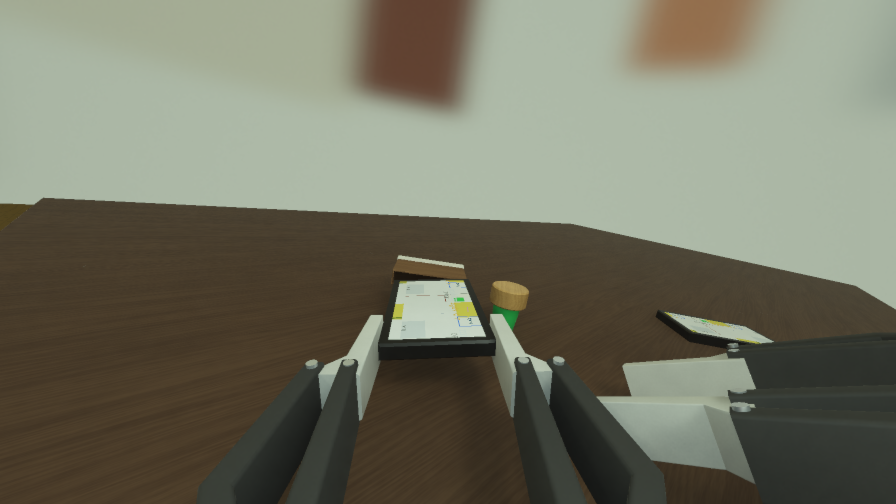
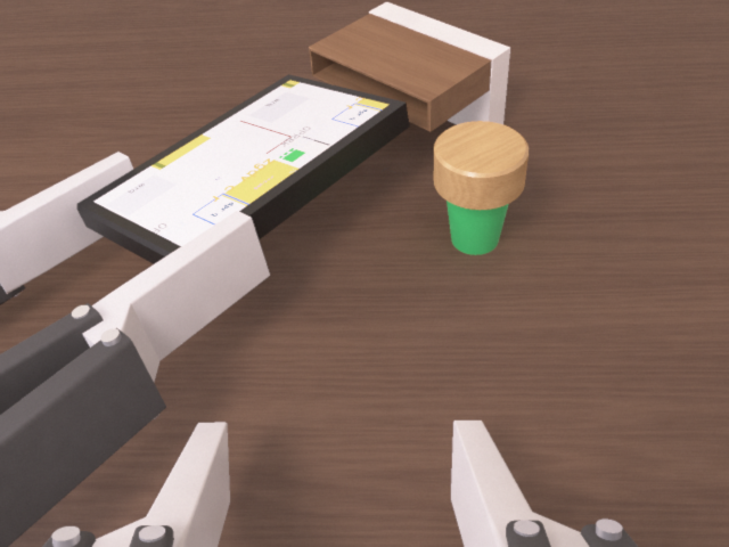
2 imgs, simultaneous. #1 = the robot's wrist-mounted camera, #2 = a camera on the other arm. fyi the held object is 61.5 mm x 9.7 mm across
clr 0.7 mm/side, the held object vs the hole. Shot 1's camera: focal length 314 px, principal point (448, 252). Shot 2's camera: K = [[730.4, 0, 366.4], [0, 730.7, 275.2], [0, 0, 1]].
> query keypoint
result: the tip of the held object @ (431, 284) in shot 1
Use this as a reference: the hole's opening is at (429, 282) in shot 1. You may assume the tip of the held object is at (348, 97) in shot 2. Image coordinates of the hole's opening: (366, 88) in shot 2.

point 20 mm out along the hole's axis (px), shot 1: (428, 290)
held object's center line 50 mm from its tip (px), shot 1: (434, 309)
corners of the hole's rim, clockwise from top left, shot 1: (394, 271), (465, 281), (463, 293), (392, 283)
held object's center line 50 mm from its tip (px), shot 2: (253, 161)
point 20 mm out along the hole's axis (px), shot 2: (330, 110)
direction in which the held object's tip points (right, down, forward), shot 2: [0.65, -0.57, 0.50]
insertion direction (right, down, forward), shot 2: [0.69, -0.55, 0.48]
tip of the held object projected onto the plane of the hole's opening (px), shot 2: (370, 84)
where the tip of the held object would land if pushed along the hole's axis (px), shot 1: (431, 279)
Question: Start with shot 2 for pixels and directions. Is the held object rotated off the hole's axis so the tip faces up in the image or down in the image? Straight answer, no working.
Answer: up
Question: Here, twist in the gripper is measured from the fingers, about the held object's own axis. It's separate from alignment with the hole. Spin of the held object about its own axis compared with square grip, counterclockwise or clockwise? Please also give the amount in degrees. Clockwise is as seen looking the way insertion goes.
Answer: 0 deg
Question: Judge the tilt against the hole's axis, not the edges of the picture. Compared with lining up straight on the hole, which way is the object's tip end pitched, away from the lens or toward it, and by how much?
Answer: Away from the lens, 2°
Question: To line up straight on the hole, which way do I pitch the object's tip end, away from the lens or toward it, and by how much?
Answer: Toward the lens, 2°
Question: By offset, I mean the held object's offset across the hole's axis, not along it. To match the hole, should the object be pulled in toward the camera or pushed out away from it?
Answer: Pushed out
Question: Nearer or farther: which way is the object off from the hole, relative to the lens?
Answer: Nearer
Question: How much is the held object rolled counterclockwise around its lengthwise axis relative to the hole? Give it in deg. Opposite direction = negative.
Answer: 9
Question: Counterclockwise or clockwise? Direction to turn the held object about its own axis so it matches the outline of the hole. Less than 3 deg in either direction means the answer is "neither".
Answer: clockwise
